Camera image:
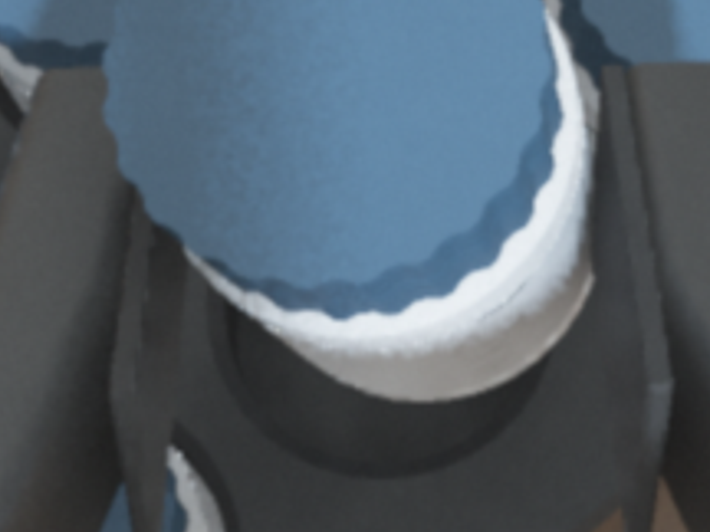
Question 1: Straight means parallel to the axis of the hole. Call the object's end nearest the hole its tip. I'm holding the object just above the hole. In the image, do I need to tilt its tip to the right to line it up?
No
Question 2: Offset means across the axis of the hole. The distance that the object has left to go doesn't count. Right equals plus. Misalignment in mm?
4.3 mm
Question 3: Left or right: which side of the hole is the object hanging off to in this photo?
right
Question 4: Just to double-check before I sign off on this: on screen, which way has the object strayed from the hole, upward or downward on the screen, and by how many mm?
Upward, 1.4 mm
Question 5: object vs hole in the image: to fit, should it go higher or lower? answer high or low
low
